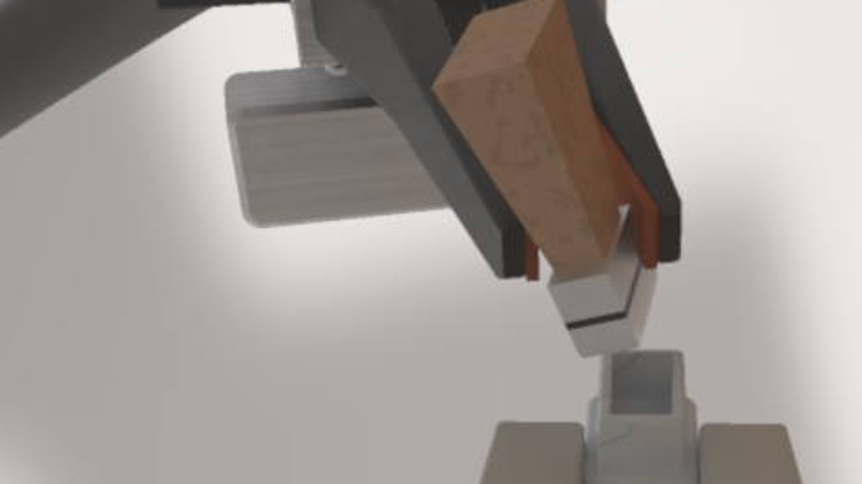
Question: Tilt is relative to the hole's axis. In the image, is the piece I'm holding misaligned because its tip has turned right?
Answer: Yes

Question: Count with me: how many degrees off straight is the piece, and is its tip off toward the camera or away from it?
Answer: 5 degrees, away from the camera.

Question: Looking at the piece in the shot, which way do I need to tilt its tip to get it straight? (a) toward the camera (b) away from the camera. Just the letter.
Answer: a

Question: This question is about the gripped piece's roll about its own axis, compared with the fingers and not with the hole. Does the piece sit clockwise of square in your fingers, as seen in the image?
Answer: Yes

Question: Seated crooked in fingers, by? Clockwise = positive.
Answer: +25°

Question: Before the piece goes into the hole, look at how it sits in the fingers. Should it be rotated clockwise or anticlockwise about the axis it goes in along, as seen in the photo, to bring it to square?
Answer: It should be rotated anticlockwise.

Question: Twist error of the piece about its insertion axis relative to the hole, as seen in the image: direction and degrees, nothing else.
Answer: clockwise 10°

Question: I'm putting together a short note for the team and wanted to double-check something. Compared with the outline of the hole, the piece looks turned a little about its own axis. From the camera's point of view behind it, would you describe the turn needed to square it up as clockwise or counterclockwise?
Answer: Counterclockwise

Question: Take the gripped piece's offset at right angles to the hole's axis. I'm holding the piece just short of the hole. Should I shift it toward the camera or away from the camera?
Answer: I should shift it away from the camera.

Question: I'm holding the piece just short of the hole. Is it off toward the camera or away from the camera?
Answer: It's off toward the camera.

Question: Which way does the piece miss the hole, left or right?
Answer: left

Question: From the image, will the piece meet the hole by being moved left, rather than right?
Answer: No
